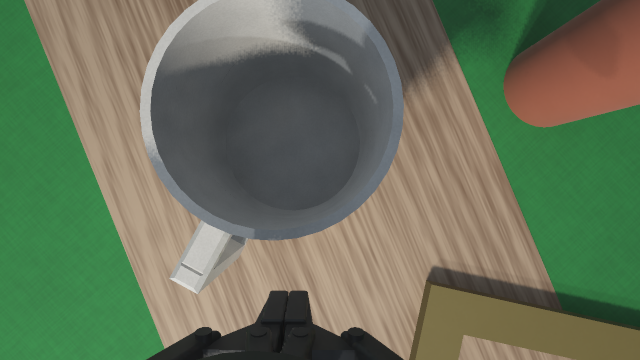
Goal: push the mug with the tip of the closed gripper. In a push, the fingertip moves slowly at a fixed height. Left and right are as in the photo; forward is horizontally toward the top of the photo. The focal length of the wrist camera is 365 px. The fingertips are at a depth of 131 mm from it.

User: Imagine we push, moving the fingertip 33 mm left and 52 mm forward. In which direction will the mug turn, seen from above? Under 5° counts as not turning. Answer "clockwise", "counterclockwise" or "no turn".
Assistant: clockwise

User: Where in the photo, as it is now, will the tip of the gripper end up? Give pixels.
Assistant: (197, 170)

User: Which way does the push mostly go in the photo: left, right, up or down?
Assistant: up

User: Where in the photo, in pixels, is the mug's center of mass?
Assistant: (281, 144)

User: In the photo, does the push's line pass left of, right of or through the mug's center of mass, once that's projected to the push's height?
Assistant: Left of it

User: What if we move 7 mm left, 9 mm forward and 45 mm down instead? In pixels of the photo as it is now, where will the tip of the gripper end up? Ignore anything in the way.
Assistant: (281, 263)

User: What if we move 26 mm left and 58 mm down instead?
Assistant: (248, 275)

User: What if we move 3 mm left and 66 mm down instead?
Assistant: (293, 271)

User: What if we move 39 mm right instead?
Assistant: (396, 314)

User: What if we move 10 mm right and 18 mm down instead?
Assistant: (316, 299)

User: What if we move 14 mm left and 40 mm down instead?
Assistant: (265, 284)

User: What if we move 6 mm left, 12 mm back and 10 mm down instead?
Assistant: (274, 337)
